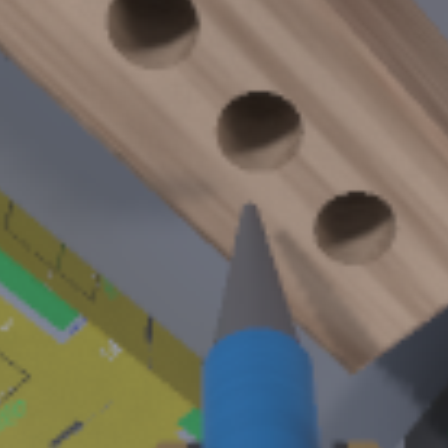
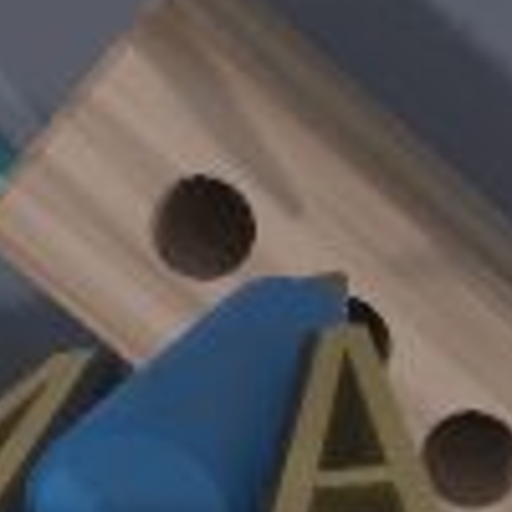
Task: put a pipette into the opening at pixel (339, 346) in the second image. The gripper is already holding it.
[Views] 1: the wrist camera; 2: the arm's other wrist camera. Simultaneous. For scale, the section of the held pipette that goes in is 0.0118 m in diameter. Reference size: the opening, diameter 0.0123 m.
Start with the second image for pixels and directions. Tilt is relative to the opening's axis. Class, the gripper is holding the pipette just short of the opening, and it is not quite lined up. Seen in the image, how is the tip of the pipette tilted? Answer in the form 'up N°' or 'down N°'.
down 2°
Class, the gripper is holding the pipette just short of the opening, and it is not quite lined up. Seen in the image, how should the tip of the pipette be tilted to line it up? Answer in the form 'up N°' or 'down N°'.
up 2°
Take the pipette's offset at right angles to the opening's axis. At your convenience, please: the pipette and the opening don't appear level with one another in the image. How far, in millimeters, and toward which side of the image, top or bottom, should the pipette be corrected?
Toward the bottom, 8.9 mm
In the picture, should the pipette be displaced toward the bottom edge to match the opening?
Yes
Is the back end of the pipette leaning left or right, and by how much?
Left, 2°
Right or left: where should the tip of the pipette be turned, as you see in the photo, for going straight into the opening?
left
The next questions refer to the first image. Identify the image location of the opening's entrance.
(259,132)
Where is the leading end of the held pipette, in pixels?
(249,210)
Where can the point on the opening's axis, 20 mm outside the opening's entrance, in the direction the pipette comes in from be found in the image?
(260,202)
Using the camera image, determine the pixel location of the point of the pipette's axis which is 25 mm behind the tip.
(254,312)
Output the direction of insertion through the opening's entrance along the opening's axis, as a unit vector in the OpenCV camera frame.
[-0.01, -0.66, 0.76]
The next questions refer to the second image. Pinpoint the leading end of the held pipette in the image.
(337,281)
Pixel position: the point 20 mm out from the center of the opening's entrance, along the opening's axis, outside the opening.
(319,390)
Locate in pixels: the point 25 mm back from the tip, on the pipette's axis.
(302,323)
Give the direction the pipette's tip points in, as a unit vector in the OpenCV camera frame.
[0.06, -0.21, 0.98]
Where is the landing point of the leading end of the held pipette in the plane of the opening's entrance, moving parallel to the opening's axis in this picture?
(342,271)
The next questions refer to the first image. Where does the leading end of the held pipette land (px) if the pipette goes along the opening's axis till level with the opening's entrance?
(249,189)
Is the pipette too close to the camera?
No.
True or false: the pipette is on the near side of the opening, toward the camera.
False
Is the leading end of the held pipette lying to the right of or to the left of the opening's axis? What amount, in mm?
1.4 mm left
